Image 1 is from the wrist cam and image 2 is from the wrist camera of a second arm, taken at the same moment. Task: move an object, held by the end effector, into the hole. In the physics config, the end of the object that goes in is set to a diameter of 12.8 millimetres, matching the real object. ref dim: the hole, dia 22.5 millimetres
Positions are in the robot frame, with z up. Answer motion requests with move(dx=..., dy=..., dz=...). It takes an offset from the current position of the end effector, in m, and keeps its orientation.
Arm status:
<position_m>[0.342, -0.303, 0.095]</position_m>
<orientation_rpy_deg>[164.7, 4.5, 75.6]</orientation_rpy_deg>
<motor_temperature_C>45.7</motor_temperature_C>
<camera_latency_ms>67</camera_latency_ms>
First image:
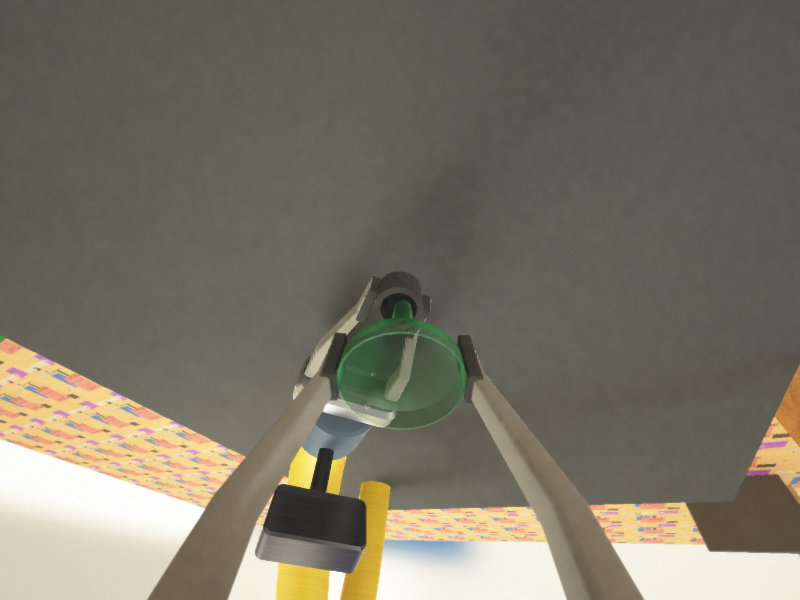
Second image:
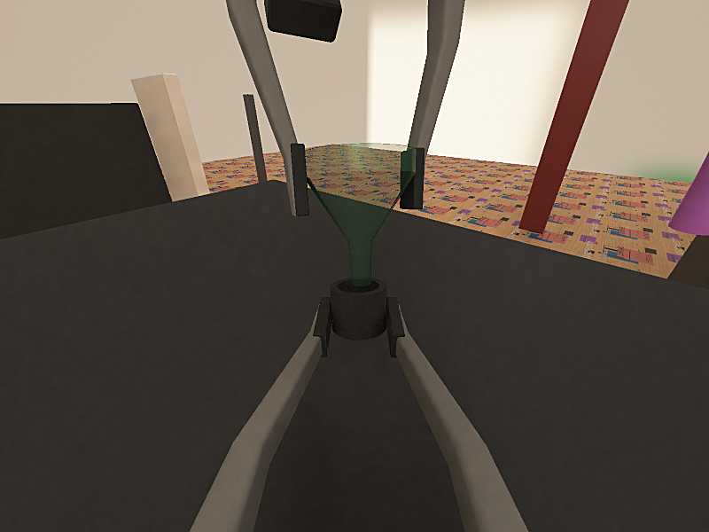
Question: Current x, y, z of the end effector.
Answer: [0.342, -0.303, 0.095]
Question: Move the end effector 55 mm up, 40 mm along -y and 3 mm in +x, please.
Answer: move(dx=0.003, dy=-0.040, dz=0.055)
